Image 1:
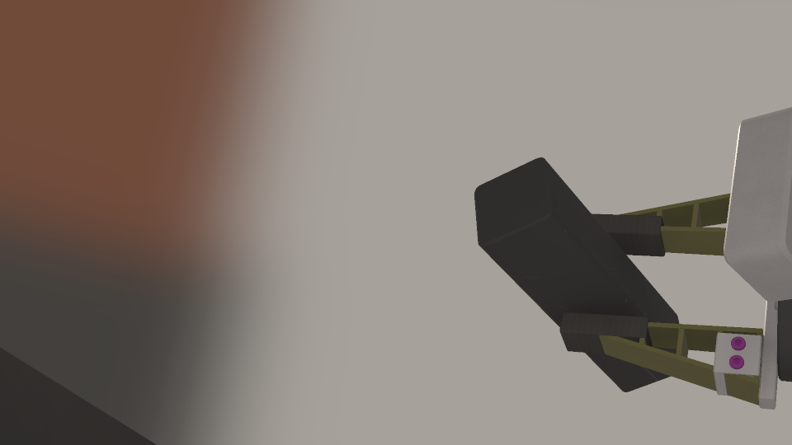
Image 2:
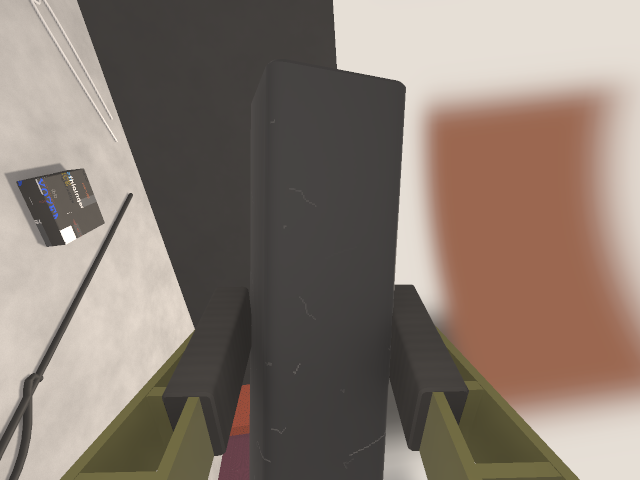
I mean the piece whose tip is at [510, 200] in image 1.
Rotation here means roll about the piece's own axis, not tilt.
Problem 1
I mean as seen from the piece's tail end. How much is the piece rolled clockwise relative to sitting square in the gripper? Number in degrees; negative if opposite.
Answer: 18
